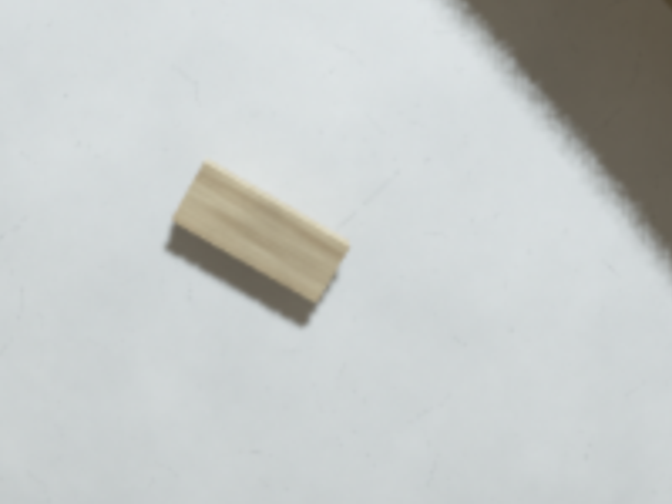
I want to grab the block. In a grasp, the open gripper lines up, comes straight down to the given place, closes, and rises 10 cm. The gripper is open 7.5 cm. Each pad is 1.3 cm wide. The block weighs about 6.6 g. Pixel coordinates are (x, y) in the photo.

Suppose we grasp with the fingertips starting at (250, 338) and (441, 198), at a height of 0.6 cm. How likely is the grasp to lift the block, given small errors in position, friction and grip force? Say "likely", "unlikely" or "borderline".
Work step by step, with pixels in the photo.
Way in: clear.
The fingers overlap it by 0.4 cm from their tips.
They only catch its edge, so the first finger pushes it aside.
Answer: unlikely
